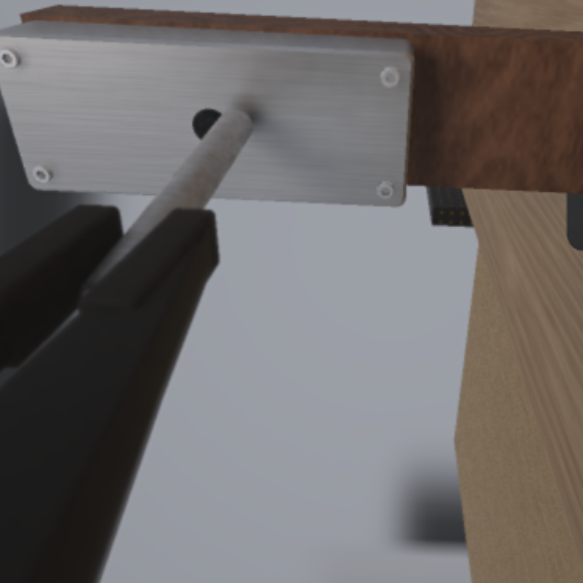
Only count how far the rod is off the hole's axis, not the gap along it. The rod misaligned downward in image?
No
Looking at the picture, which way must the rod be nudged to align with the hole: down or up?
Down
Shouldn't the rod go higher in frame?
No
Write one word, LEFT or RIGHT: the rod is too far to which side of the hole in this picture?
RIGHT
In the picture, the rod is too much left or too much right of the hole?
Too much right
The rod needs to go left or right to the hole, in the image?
Left
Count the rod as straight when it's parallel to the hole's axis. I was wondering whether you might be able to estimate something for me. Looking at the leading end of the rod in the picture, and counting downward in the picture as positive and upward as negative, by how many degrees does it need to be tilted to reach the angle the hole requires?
+3°
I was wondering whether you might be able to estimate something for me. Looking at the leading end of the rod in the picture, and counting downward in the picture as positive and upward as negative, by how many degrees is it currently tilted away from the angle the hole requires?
-3°
